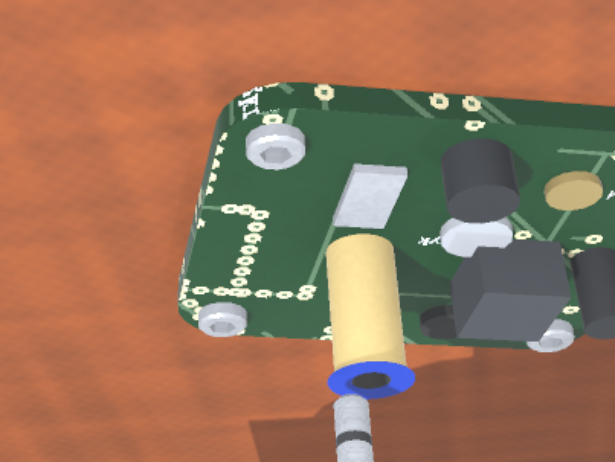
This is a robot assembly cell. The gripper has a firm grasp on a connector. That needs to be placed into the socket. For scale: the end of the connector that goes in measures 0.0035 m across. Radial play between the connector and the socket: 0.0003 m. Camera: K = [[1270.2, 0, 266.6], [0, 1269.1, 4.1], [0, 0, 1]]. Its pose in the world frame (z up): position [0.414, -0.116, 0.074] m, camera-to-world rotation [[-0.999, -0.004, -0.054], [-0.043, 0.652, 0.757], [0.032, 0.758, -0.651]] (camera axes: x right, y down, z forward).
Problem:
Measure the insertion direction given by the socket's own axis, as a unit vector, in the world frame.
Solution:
[0.00, 0.00, -1.00]
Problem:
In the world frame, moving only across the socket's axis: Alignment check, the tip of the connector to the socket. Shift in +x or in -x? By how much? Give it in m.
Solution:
0.0025 m -x
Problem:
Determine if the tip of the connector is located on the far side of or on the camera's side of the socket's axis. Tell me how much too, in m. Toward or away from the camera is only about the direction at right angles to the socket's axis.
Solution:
0.0015 m to the camera's side
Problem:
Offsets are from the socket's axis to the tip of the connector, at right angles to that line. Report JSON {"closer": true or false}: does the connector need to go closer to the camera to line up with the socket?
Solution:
{"closer": false}
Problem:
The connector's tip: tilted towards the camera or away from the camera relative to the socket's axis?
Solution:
Away
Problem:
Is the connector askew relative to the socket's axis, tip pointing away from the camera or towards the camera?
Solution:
Away
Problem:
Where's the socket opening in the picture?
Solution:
[371, 380]
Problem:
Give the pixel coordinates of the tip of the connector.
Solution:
[350, 399]
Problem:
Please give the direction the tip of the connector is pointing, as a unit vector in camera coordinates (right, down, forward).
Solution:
[-0.02, -0.69, 0.72]
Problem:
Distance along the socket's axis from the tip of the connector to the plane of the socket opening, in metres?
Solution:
0.0026 m
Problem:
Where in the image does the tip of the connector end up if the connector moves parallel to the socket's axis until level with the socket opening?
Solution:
[348, 375]
